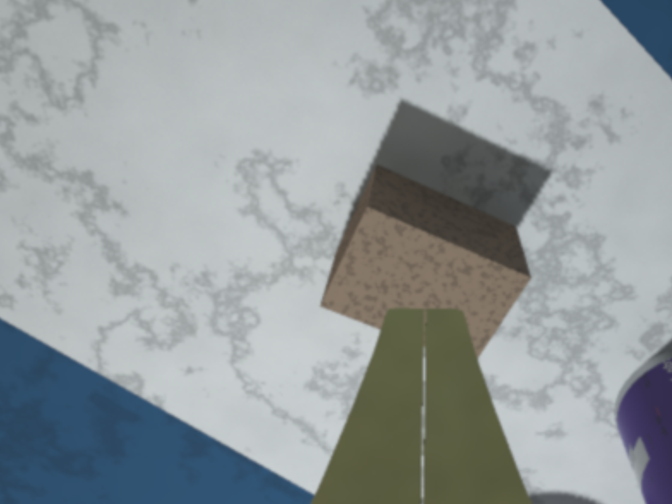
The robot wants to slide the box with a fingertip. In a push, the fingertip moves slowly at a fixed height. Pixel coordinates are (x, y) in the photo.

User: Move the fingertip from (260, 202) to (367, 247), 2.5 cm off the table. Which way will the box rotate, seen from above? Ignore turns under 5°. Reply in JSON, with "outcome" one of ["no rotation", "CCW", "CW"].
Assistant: {"outcome": "no rotation"}

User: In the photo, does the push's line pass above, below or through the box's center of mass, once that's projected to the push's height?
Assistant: Through it

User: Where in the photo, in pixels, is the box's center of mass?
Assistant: (424, 264)

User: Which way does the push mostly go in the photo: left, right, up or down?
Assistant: right
